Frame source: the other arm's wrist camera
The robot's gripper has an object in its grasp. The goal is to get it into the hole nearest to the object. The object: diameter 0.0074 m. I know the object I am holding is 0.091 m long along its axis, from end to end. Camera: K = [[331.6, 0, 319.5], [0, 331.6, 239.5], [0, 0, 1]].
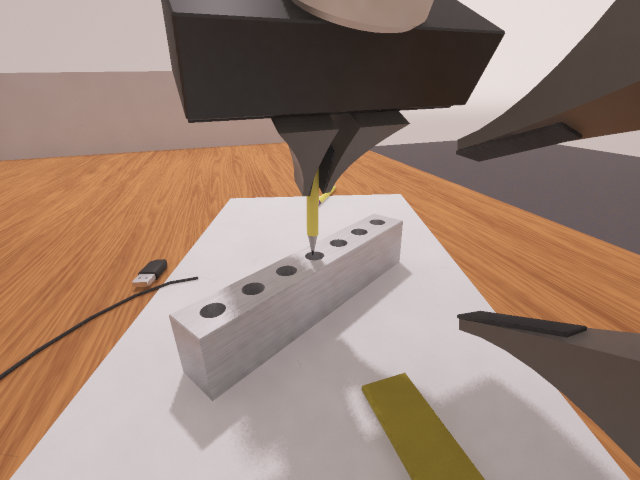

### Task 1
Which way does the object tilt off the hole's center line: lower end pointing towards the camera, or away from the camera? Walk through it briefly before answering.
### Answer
Lower end at (312, 255)
30 mm back along its center line: (312, 208)
If it were straight, that would be at (311, 210)
The difference has a component of 2.0 px away from the camera
At about 0.55 px/mm, that's 2.0 / 0.55 = 3.6 mm
Its top leans asin(3.6 / 30) = 7° that way, so its lower end points towards the camera
Answer: towards
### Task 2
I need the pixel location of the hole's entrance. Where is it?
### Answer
(314, 255)
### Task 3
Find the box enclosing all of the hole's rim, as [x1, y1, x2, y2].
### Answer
[304, 251, 324, 260]
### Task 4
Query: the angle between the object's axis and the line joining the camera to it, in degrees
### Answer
70°
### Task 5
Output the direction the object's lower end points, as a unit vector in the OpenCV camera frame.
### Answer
[-0.01, 0.95, 0.30]
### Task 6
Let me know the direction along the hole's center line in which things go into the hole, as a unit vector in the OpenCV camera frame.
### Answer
[0.02, 0.91, 0.41]
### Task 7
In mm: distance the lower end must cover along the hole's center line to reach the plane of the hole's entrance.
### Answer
0.2 mm
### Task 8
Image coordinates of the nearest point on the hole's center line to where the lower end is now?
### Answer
(314, 255)
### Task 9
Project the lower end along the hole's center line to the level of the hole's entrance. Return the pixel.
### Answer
(312, 255)
